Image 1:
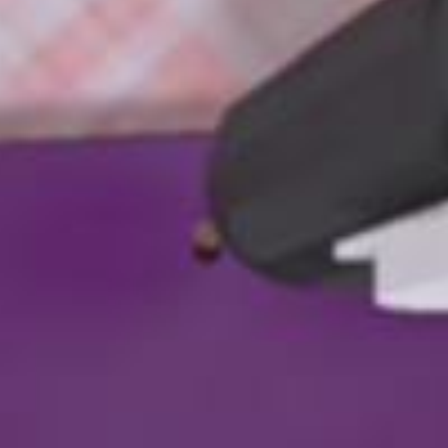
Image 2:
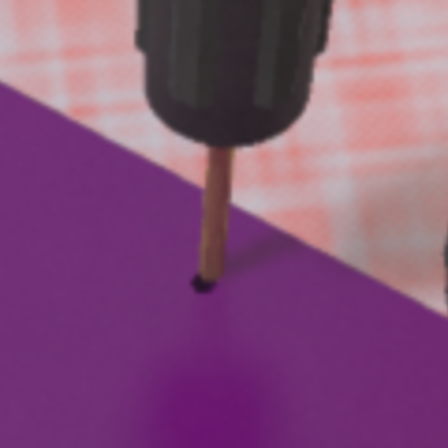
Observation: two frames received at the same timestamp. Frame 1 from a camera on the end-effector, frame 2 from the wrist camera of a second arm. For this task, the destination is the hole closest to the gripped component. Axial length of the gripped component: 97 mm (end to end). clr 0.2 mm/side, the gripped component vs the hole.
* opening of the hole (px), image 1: (207, 249)
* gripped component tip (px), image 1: (207, 233)
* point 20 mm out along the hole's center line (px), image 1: (259, 235)
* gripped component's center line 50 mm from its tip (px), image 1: (354, 160)
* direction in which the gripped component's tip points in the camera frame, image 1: [-0.32, -0.02, 0.95]
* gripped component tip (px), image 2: (211, 272)
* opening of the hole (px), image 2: (203, 283)
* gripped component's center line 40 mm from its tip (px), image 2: (229, 60)
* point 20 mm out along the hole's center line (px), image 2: (207, 190)
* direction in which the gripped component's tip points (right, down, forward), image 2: [0.00, 0.47, 0.88]
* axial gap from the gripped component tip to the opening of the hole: 0.2 mm
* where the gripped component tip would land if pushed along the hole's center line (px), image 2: (211, 273)
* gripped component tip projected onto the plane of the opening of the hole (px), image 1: (206, 233)
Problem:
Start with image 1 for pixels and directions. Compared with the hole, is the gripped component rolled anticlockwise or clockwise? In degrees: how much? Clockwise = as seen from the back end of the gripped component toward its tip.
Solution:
Unclear from this view: somewhere between 23° clockwise and 12° anticlockwise. I'd look again from closer, or from another side.
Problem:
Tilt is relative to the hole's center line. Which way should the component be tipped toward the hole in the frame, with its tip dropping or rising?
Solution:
rising
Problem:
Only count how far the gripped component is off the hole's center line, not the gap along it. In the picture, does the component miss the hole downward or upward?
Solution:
It misses upward in the picture.
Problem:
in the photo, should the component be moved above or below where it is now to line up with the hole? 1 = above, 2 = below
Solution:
2
